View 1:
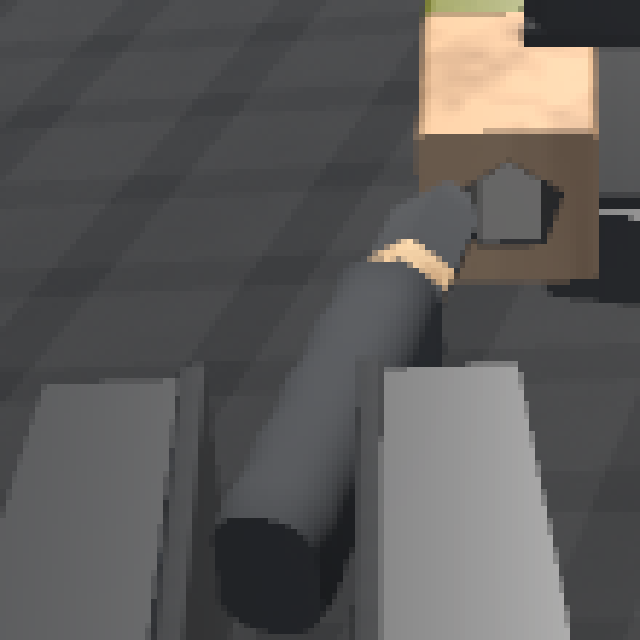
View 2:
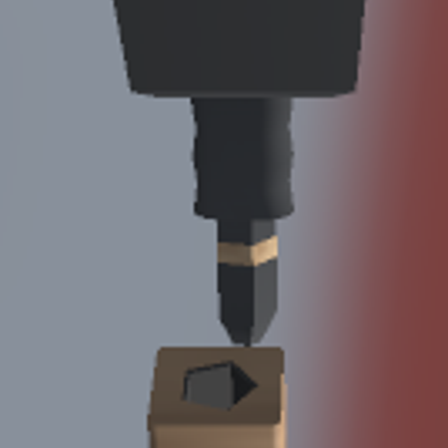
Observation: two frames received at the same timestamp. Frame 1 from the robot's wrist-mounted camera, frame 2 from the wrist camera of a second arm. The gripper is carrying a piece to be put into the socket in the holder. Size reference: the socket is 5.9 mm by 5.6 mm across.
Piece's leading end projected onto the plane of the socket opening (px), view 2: [246, 360]
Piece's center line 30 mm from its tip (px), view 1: [279, 551]
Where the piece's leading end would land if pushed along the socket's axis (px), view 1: [450, 177]
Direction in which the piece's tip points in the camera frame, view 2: [0.00, 0.94, 0.33]
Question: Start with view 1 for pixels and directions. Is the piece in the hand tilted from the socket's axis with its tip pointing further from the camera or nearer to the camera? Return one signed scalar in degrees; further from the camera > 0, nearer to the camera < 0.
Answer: -1
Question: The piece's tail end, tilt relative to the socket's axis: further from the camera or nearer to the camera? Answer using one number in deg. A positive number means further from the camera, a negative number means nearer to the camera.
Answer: 1
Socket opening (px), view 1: [509, 208]
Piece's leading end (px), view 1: [449, 197]
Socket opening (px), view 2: [217, 385]
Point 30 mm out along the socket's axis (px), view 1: [507, 569]
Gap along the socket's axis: 2 mm
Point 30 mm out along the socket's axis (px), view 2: [200, 59]
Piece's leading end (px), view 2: [245, 341]
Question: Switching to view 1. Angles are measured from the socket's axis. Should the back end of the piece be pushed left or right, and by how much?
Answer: Right, 15°
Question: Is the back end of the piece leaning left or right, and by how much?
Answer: Left, 15°
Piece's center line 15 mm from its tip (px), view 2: [243, 167]
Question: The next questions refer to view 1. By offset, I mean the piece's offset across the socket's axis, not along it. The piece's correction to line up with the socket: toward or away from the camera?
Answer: Away
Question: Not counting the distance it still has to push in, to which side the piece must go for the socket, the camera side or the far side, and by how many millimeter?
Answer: To the far side, 2 mm.
